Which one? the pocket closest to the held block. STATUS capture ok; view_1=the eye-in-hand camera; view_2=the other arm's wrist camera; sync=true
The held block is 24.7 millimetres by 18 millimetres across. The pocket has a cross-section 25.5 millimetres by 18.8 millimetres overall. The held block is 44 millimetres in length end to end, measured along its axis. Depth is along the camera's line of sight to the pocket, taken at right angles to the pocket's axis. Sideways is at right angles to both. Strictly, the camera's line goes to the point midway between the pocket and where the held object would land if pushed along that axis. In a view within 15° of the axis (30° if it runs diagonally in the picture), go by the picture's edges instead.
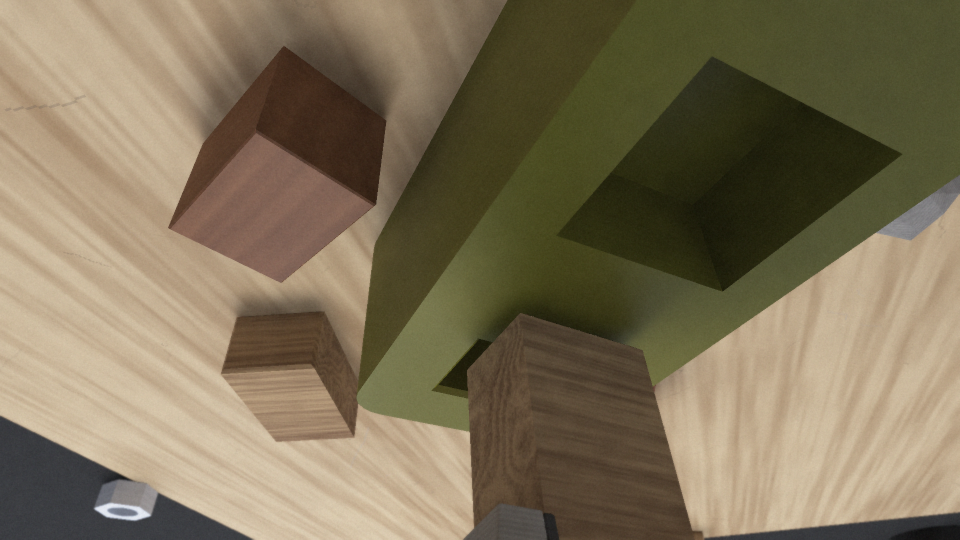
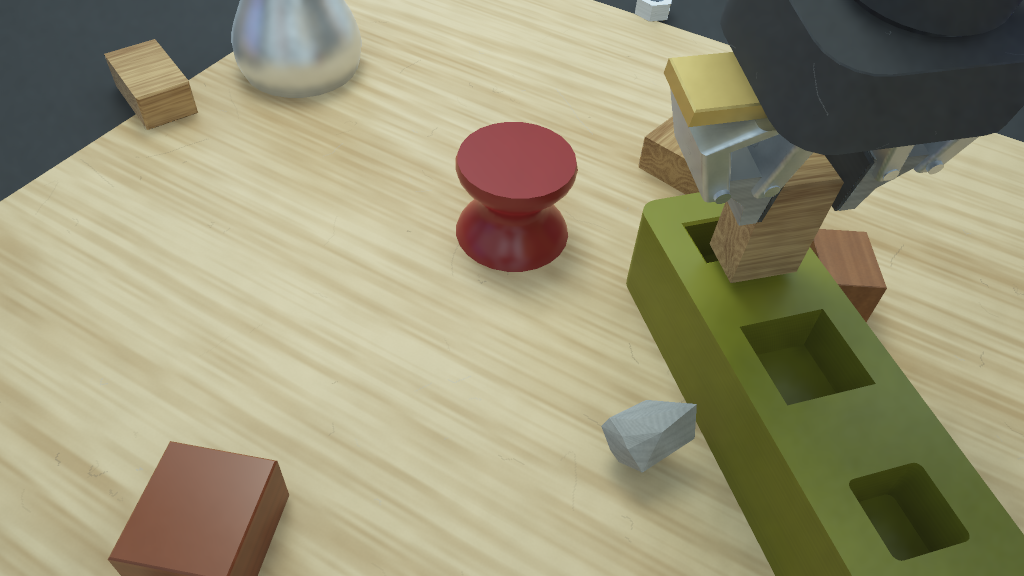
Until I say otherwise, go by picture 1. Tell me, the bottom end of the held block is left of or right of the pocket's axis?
Right
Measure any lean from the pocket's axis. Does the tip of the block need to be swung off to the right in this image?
Yes.
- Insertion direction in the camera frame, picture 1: [-0.02, -0.77, 0.63]
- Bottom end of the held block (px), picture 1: (553, 355)
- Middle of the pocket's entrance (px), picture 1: (517, 381)
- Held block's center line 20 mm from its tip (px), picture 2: (769, 219)
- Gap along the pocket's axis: 2.5 mm
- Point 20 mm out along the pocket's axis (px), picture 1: (524, 483)
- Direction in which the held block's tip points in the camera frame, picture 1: [-0.05, -0.74, 0.67]
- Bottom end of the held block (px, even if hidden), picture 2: (751, 259)
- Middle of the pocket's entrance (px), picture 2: (728, 236)
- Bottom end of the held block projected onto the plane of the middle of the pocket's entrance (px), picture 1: (551, 343)
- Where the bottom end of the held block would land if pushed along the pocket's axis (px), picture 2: (749, 264)
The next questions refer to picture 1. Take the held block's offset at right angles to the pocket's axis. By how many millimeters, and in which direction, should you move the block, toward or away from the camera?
12.7 mm away from the camera
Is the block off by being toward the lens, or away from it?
Toward the lens, 12.7 mm.
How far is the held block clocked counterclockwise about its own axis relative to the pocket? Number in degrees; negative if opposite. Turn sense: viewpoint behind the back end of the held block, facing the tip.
-2
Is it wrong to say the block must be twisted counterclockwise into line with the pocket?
No
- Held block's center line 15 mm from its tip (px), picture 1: (565, 435)
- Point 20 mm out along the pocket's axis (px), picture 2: (743, 195)
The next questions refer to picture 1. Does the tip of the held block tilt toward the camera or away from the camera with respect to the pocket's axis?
Away
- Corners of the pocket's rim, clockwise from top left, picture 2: (685, 224), (747, 213), (772, 248), (707, 261)
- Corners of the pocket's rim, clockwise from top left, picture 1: (480, 342), (600, 372), (548, 413), (438, 389)
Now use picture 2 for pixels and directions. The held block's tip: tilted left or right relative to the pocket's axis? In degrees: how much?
2 degrees left
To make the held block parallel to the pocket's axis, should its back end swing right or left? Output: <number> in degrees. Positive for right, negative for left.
-2
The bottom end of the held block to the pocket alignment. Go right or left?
Left
